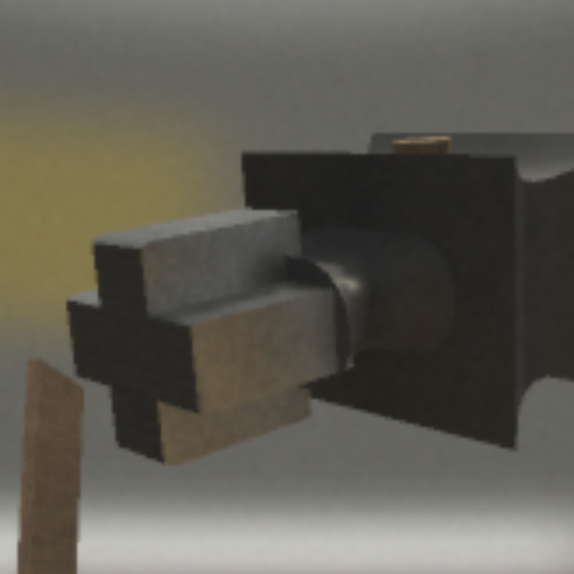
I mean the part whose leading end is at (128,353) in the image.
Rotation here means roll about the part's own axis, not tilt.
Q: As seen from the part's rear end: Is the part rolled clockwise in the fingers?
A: No
